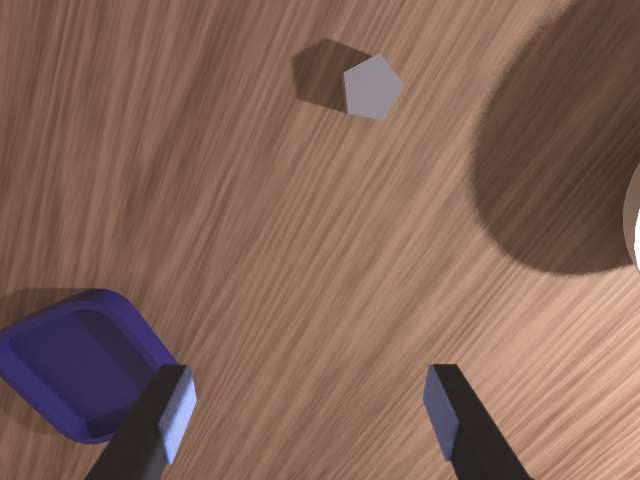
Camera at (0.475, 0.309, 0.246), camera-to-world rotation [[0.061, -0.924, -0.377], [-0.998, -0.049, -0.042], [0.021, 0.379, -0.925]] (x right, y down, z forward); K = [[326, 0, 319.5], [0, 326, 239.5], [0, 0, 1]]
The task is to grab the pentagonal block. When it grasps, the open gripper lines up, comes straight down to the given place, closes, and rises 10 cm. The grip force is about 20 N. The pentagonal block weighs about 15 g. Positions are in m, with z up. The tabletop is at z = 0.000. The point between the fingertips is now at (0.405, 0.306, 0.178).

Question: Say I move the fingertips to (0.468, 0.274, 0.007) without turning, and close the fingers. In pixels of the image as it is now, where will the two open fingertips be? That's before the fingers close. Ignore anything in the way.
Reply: (316, 118) and (407, 120)

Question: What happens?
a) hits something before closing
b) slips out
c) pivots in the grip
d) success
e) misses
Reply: d
